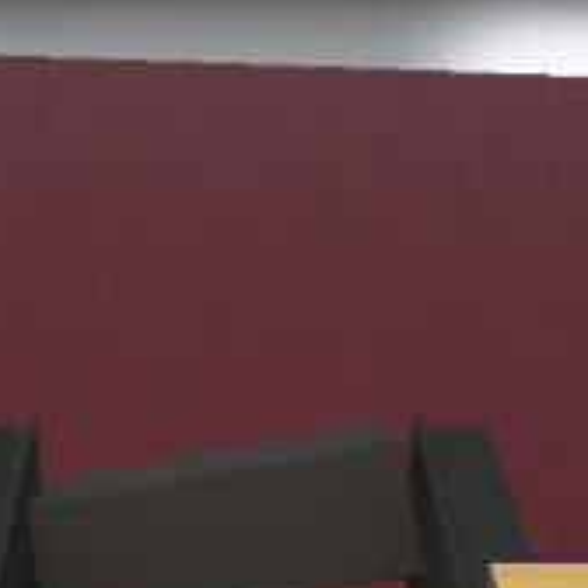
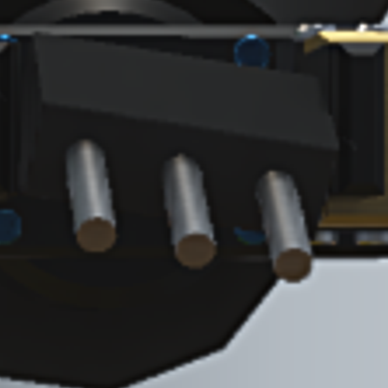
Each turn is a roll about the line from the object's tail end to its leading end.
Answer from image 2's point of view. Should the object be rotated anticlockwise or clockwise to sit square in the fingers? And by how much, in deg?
Anticlockwise, 10°

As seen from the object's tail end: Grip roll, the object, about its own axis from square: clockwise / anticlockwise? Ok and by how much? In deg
Anticlockwise, 10°

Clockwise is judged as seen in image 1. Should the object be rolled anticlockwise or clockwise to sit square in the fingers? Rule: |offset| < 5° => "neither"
Clockwise

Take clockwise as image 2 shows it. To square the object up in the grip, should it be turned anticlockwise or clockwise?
Anticlockwise
